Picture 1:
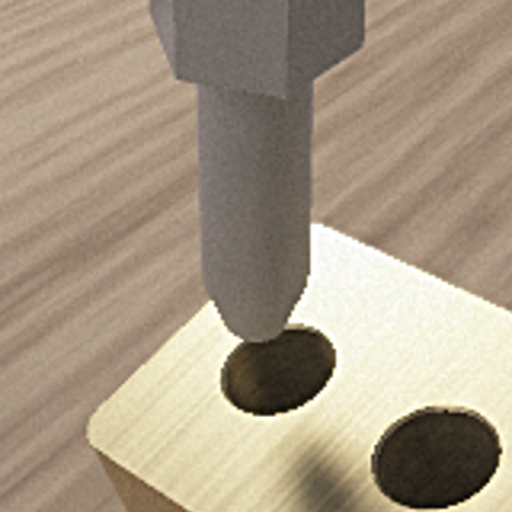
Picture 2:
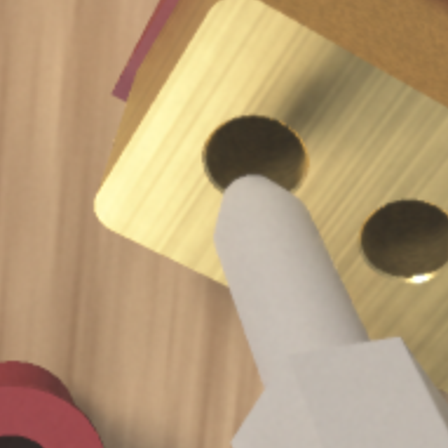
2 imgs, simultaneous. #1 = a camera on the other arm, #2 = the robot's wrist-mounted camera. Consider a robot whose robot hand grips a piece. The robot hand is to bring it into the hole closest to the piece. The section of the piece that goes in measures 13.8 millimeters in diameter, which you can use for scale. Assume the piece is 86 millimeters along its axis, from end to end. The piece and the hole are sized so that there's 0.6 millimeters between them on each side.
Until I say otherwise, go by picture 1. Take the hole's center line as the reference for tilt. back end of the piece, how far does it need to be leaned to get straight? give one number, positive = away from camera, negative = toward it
+7°

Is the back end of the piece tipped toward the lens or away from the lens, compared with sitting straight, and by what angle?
Toward the lens, 7°

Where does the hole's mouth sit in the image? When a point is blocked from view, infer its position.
(277, 368)

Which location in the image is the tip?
(255, 317)

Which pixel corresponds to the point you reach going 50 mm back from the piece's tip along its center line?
(254, 15)

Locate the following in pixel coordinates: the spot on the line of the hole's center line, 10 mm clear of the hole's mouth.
(255, 316)

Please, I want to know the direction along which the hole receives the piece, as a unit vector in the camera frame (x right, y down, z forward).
[0.36, 0.79, 0.50]

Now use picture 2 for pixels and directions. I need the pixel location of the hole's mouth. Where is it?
(255, 161)

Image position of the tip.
(250, 200)

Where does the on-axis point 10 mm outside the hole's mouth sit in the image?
(249, 199)

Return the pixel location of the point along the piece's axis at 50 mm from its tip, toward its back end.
(346, 434)

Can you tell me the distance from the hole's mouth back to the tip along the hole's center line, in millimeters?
10.0 mm

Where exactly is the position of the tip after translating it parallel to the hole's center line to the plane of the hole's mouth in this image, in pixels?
(255, 162)

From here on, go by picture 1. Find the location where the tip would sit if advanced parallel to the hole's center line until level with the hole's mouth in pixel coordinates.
(277, 369)
